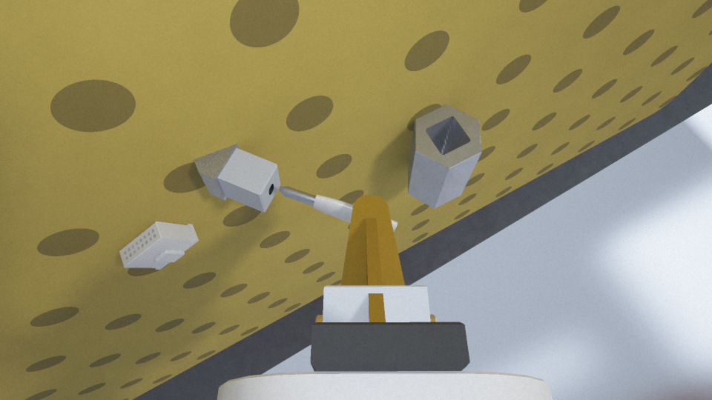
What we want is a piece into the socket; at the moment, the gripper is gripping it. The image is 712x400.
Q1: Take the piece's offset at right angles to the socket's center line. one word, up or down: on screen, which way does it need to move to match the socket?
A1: down
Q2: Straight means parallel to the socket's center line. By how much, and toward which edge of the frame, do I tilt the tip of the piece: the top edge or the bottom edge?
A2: 3° toward the top edge
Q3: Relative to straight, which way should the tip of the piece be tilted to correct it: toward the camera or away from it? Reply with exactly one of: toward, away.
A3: away
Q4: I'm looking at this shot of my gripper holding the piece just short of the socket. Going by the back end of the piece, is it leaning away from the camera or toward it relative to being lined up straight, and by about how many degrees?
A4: Away from the camera, 7°
